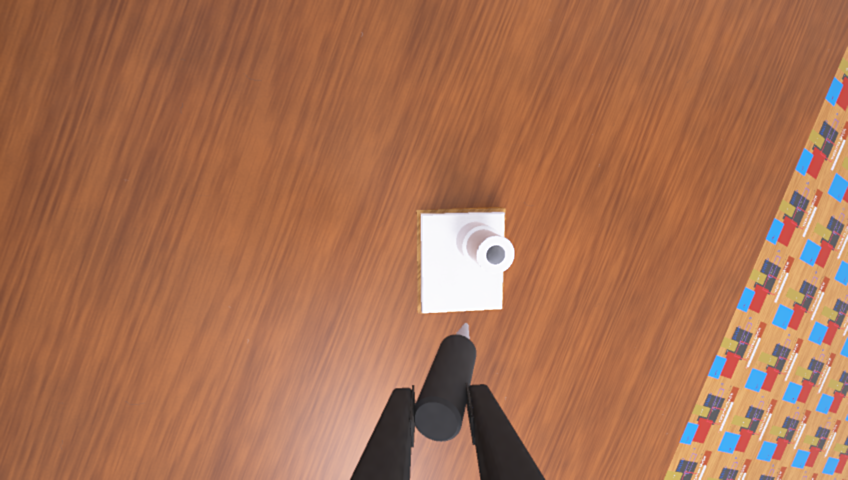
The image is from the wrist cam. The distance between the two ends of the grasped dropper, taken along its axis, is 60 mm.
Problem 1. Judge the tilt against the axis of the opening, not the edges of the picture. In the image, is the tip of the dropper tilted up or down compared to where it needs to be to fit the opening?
up
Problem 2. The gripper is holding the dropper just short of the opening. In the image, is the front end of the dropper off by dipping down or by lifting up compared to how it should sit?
up
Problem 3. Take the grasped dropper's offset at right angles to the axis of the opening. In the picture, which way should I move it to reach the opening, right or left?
right
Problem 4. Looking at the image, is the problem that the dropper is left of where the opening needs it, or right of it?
It's left of it.
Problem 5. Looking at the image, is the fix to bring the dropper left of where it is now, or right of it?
The fix is to bring it right.
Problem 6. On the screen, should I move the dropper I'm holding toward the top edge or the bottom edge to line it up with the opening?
top
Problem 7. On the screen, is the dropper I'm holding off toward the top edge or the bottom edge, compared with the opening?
bottom
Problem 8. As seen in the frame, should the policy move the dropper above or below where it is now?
Above
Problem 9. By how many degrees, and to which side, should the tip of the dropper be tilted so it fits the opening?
20.9° to the left
